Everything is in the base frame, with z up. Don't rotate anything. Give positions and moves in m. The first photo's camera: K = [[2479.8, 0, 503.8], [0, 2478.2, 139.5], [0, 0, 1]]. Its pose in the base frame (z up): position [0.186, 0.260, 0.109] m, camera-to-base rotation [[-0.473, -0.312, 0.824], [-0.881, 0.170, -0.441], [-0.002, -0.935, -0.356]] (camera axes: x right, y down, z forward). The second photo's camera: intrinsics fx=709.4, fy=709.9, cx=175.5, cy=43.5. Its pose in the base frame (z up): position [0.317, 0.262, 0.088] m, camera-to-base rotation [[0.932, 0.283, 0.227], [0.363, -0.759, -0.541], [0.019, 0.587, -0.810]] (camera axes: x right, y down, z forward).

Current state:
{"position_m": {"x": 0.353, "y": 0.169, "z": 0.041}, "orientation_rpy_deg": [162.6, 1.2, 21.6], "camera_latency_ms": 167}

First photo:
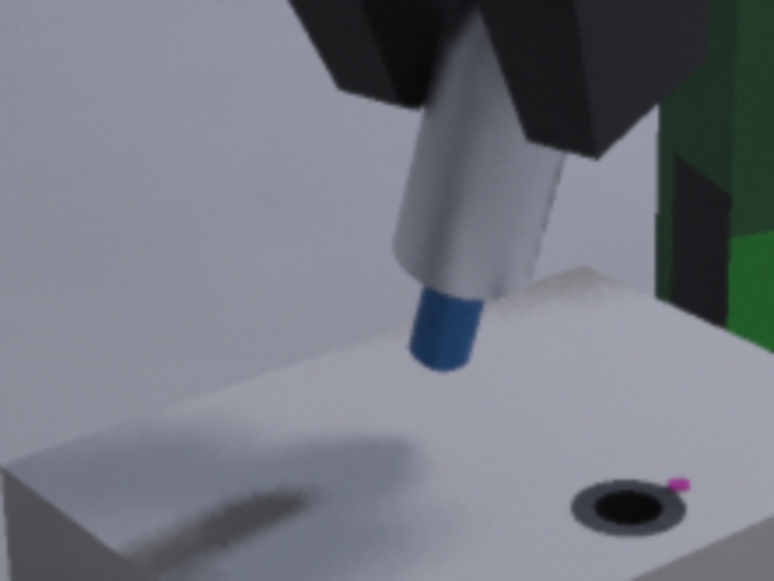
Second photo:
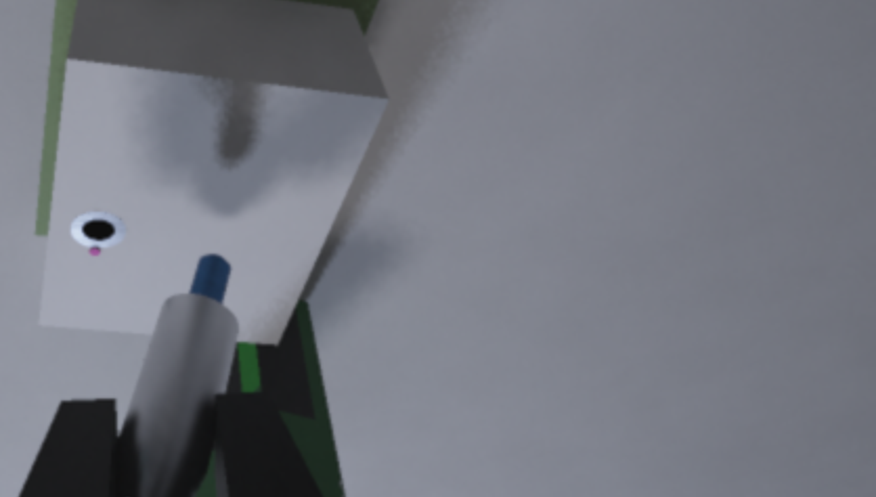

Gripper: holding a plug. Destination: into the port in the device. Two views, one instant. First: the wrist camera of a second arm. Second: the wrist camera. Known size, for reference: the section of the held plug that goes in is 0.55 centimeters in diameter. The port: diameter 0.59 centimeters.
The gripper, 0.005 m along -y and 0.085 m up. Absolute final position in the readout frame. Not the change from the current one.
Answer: {"x": 0.353, "y": 0.164, "z": 0.126}
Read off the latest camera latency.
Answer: 167 ms
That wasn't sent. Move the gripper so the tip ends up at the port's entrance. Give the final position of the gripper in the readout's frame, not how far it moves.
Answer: {"x": 0.335, "y": 0.160, "z": 0.033}
